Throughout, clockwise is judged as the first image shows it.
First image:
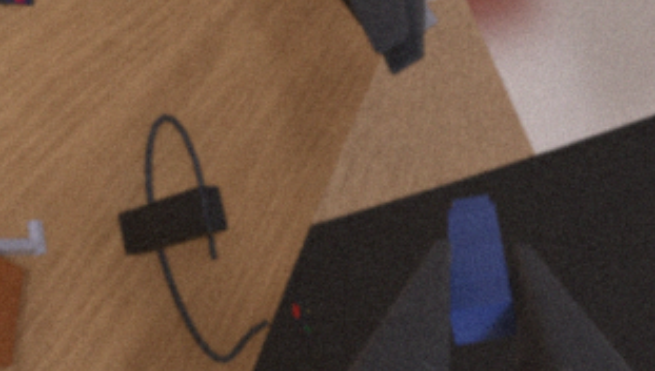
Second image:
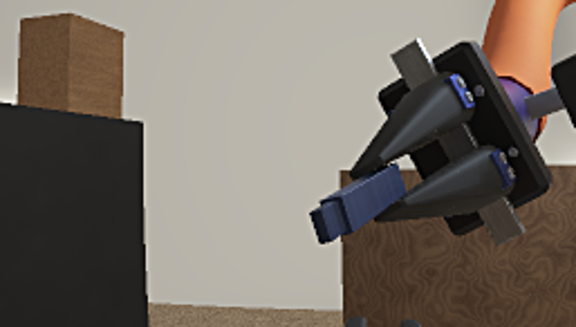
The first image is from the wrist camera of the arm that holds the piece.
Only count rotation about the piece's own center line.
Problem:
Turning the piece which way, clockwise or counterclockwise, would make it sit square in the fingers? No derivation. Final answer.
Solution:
Clockwise
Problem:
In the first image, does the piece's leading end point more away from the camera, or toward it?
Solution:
Away
